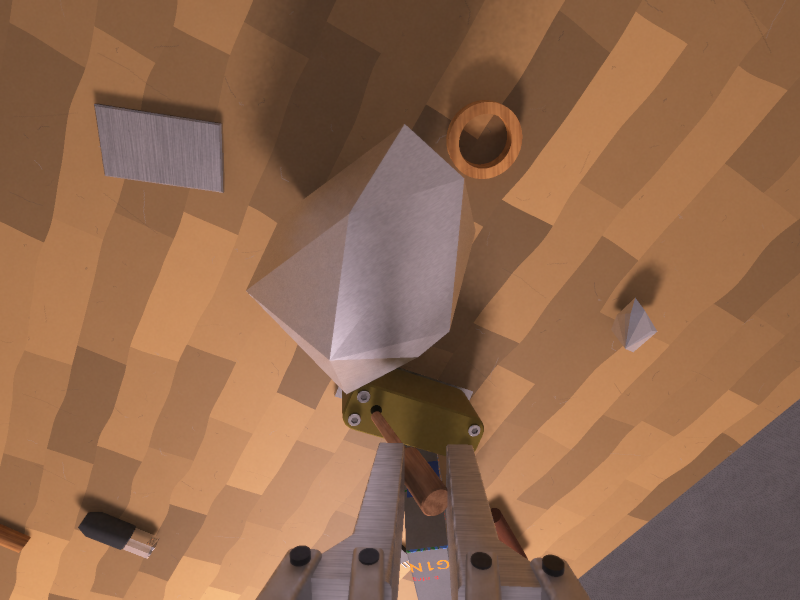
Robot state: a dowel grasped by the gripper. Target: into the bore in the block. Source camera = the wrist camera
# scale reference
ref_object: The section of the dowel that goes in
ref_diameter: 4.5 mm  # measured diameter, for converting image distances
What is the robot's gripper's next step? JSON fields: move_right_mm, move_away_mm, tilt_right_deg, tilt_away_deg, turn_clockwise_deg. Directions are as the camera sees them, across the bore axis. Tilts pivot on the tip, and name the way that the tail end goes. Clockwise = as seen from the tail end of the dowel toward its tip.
{"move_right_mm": 0.5, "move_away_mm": -2.0, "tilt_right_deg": -15, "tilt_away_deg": -6, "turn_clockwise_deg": 0}
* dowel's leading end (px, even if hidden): [375, 415]
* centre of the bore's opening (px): [376, 410]
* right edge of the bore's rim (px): [382, 409]
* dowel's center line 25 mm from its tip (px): [399, 449]
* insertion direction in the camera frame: [-0.13, -0.23, 0.96]
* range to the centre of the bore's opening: 19.8 cm
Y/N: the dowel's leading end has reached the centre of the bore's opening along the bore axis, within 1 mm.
yes
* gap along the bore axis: 0.6 mm
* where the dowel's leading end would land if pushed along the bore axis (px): [375, 415]
